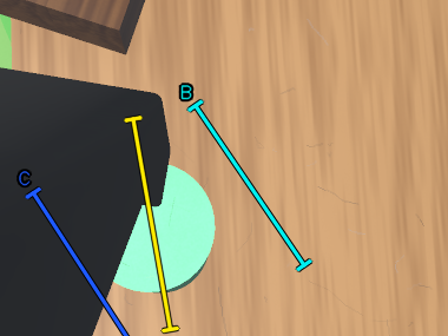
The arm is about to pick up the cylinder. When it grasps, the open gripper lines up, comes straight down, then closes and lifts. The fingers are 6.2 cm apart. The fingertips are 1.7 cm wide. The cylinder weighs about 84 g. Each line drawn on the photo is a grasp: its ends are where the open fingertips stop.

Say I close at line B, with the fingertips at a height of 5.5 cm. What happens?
The fingers miss it, and close on air.
